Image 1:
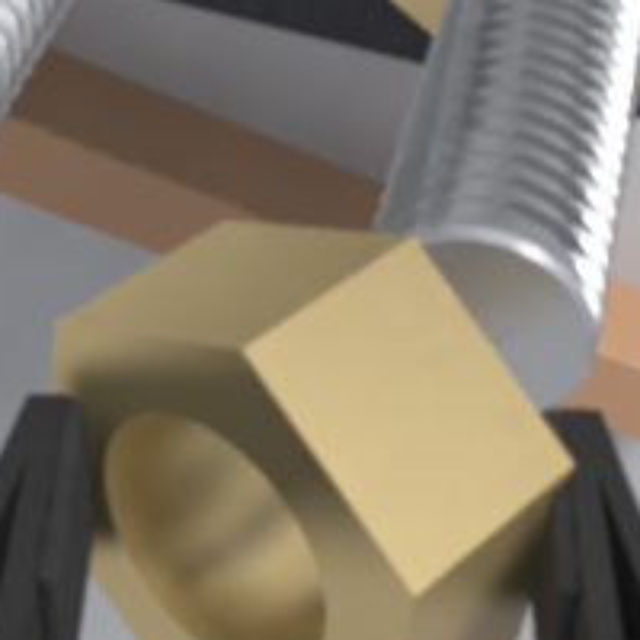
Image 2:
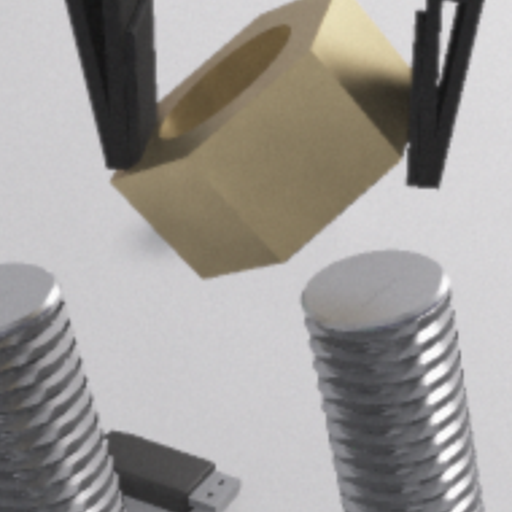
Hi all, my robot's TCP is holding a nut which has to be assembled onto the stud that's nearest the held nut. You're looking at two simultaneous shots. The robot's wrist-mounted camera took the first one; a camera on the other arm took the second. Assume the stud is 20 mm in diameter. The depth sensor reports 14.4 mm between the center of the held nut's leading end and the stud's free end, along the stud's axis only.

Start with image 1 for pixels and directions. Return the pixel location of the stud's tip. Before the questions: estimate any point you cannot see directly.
(472, 335)
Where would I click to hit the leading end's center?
(373, 427)
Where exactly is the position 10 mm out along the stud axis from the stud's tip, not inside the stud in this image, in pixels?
(453, 417)
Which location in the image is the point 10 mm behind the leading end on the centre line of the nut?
(281, 495)
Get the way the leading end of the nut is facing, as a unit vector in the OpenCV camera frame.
[0.66, -0.44, 0.61]
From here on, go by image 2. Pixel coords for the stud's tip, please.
(373, 284)
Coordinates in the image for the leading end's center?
(315, 183)
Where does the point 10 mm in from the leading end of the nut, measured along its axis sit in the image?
(263, 124)
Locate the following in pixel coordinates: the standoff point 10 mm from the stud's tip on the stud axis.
(361, 216)
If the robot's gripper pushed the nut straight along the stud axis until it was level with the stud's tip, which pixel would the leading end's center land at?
(334, 282)
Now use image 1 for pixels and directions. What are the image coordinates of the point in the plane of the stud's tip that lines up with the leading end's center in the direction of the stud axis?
(406, 308)
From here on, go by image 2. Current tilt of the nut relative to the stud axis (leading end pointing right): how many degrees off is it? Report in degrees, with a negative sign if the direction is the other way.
29
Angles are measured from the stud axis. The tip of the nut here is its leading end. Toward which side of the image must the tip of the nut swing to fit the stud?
Left
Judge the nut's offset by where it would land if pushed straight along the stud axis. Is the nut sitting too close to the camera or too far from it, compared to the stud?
Too far
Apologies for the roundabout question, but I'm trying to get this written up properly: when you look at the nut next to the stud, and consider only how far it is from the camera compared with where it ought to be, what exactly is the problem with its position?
It's too far from the camera
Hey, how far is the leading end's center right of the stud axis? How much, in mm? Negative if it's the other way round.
-5.0
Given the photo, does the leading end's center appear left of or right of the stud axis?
Left
